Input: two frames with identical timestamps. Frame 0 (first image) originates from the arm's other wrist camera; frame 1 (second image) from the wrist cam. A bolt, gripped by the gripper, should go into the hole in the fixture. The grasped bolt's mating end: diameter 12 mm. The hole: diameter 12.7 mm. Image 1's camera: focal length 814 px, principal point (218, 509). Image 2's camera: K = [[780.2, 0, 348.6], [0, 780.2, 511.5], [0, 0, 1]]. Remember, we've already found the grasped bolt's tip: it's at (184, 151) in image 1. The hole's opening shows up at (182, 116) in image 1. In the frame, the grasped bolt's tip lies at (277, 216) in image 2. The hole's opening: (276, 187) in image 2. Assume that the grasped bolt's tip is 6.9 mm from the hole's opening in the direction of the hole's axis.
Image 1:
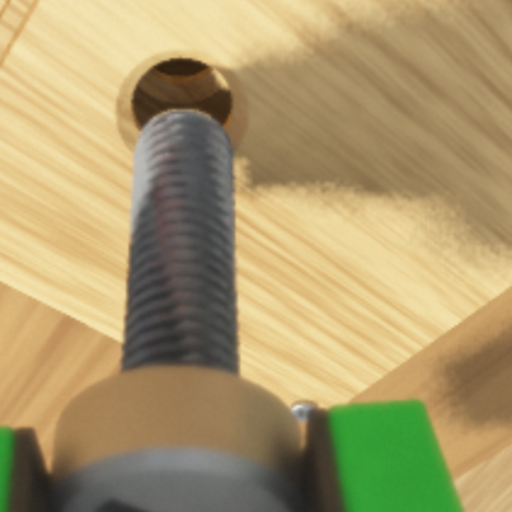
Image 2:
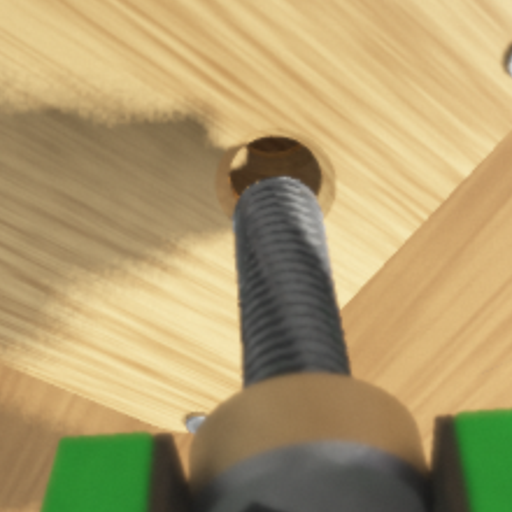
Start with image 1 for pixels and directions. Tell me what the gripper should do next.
It's lined up and straight, so guide it straight in.
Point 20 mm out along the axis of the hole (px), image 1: (185, 223)
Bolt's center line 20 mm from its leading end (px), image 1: (182, 272)
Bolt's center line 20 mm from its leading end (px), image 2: (289, 314)
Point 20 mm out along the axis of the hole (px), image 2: (282, 281)
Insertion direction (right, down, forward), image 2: [-0.09, -0.81, 0.58]
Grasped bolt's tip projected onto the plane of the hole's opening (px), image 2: (275, 186)
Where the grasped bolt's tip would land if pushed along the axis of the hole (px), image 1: (183, 117)
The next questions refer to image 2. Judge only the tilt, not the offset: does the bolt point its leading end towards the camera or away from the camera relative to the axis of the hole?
Away
